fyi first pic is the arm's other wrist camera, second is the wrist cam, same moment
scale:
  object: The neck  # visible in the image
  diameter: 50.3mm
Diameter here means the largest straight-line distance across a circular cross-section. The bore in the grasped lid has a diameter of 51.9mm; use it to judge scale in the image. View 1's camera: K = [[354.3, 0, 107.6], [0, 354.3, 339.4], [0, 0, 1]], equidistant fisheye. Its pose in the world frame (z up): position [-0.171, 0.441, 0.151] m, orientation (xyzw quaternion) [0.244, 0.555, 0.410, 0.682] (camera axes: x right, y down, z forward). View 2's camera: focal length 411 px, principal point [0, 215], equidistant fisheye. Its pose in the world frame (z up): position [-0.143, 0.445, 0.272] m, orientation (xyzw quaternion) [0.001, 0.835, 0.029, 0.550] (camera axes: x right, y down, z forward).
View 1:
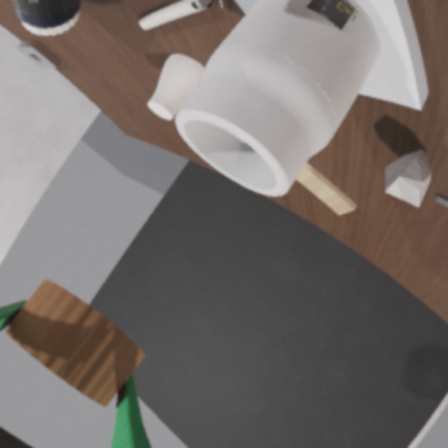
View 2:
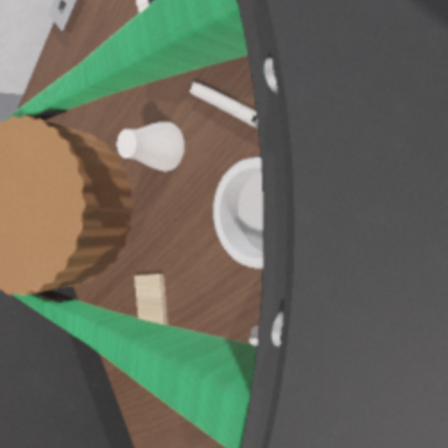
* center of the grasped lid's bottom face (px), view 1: [93, 318]
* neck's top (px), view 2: [253, 213]
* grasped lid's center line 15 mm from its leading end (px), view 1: [73, 345]
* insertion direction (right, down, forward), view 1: [0.56, -0.79, -0.27]
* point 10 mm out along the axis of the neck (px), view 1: [215, 175]
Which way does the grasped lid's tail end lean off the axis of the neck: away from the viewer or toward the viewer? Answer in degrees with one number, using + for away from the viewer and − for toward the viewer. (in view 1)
-21
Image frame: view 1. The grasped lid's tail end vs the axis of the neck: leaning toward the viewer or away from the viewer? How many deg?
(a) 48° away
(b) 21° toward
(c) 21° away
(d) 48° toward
b
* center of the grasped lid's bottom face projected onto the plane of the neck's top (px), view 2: [211, 201]
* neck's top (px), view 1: [229, 156]
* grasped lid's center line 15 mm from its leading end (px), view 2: [38, 206]
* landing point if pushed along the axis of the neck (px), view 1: [203, 161]
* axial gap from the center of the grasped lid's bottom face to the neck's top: 88.0 mm
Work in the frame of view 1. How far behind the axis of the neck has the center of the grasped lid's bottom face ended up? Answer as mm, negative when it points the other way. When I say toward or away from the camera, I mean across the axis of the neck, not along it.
25.4
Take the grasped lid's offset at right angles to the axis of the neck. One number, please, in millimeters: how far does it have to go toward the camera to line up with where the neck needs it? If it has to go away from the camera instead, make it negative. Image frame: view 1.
+25.4 mm
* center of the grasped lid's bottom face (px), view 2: [64, 207]
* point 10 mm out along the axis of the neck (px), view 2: [242, 214]
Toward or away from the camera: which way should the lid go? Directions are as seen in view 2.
Toward the camera
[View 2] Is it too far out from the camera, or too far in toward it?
Too far out from the camera, 25.5 mm.
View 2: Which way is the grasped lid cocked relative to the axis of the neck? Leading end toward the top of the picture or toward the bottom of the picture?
down
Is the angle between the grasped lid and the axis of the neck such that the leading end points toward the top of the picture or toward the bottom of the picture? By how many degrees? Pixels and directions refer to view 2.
down, 3°
